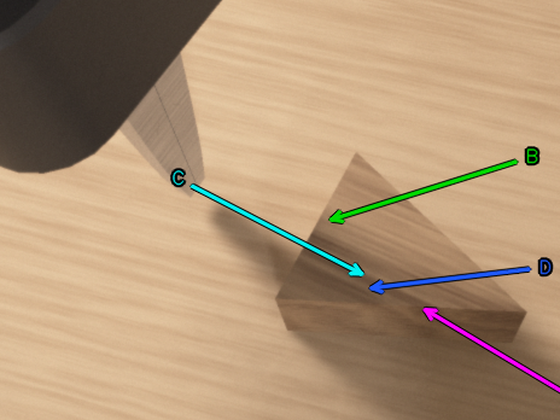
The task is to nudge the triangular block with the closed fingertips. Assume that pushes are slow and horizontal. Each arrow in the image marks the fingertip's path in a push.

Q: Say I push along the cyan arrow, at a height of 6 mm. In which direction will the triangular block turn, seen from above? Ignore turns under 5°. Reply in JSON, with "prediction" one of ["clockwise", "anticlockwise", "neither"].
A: {"prediction": "neither"}
